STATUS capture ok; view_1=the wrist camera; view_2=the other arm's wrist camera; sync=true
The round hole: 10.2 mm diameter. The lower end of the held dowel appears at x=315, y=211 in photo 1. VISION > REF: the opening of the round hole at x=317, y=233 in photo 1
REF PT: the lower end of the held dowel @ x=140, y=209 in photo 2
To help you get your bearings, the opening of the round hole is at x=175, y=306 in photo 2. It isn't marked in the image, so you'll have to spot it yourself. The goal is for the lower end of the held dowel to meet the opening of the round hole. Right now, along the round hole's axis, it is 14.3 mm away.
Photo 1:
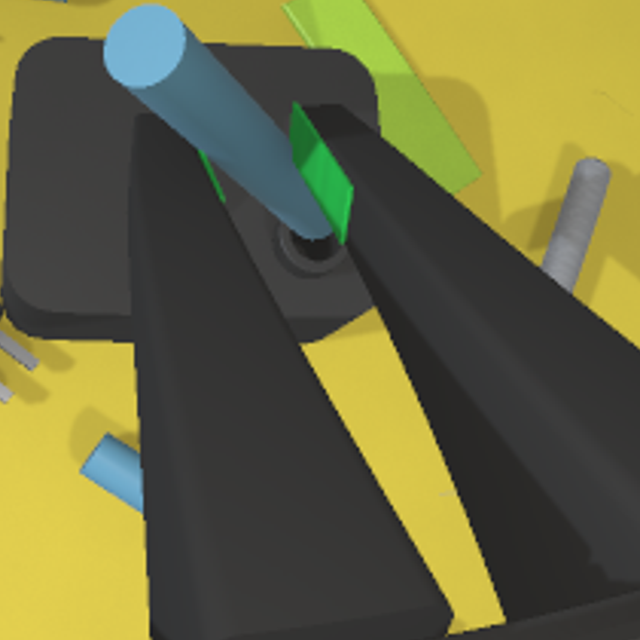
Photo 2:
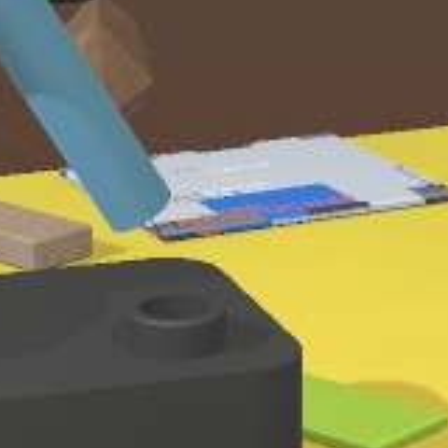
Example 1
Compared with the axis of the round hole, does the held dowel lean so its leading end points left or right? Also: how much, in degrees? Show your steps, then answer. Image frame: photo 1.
Leading end at x=315, y=211
50 mm back along its center line: x=222, y=120
If it were straight, that would be at x=428, y=92
The difference has a component of 189.8 px left
At about 7.41 px/mm, that's 189.8 / 7.41 = 25.6 mm
Its tail end leans asin(25.6 / 50) = 31° that way, so its leading end points right
Answer: Right, 31°
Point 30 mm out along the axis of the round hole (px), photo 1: x=373, y=179
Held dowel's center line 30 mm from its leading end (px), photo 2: x=23, y=30
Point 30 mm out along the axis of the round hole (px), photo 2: x=172, y=91
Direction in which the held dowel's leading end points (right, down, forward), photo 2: [0.53, 0.75, 0.41]
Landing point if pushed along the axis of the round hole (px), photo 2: x=142, y=311
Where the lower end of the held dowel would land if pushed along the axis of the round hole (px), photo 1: x=292, y=235
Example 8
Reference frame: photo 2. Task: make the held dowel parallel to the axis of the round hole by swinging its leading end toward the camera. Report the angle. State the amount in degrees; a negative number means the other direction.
+11
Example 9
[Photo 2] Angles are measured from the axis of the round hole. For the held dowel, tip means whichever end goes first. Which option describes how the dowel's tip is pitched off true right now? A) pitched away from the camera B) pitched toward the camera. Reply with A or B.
A
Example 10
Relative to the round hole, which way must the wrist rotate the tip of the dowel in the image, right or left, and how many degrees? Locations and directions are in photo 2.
Left, 29 degrees
